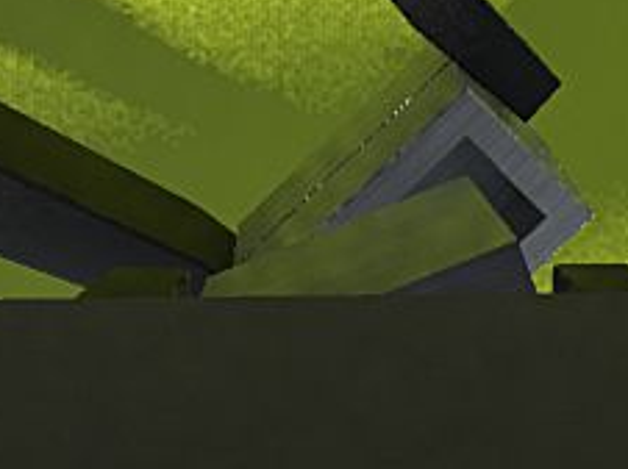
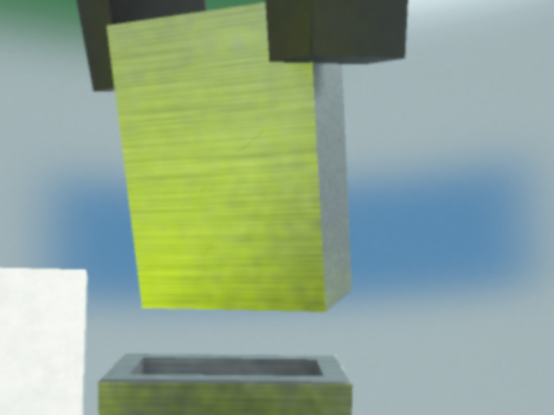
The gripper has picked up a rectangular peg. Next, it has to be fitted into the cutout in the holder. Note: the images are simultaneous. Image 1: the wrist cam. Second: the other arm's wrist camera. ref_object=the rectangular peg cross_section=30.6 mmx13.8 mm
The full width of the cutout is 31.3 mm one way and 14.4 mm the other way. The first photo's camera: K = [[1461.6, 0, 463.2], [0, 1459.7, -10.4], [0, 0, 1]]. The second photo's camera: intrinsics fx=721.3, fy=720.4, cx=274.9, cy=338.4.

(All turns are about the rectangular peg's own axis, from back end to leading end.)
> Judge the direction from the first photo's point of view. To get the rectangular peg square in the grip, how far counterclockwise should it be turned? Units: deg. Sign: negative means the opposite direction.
-21.5
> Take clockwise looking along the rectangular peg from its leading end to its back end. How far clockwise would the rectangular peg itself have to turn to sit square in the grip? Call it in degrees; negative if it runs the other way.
-21.5
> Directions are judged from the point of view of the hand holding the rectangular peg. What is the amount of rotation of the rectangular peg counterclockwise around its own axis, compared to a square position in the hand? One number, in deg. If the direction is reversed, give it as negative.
21.5
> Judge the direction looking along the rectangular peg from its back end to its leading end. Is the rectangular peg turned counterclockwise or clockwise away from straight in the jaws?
counterclockwise
